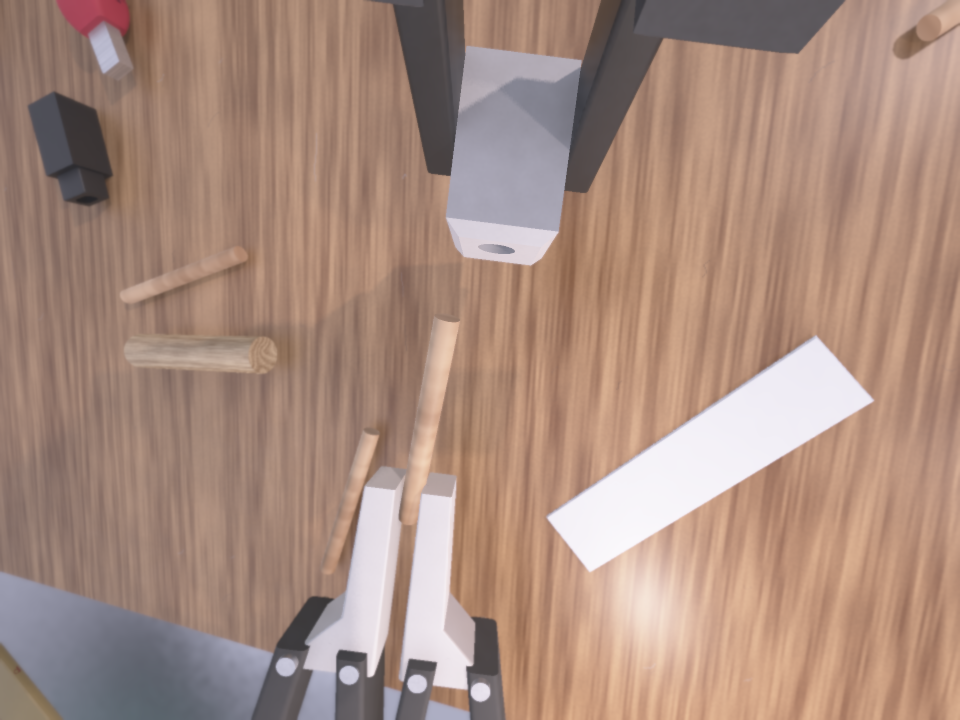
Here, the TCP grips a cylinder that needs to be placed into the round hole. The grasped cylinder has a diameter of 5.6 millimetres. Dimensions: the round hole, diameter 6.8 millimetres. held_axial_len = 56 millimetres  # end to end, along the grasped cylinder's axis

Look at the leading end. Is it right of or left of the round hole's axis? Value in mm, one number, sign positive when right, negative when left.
-7.9
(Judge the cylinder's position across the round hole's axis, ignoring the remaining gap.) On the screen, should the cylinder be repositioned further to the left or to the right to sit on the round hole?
It should be repositioned further to the right.
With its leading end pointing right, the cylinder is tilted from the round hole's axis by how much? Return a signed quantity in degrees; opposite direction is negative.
+5
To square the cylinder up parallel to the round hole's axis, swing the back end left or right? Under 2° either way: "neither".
right
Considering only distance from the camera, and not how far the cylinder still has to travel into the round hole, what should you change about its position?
Move it closer to the camera
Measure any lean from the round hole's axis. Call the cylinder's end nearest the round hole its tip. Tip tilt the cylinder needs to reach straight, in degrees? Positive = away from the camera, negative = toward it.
+20°
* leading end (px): [447, 317]
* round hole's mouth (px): [496, 249]
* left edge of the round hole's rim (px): [478, 246]
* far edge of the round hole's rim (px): [495, 253]
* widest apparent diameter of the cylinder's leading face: 26 px
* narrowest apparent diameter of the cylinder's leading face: 8 px
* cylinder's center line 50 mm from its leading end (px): [412, 499]
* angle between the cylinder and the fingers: 20°
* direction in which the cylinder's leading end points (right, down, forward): [0.22, -0.90, -0.37]
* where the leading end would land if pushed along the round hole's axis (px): [454, 258]
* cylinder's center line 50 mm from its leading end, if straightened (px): [419, 545]
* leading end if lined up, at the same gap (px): [487, 319]
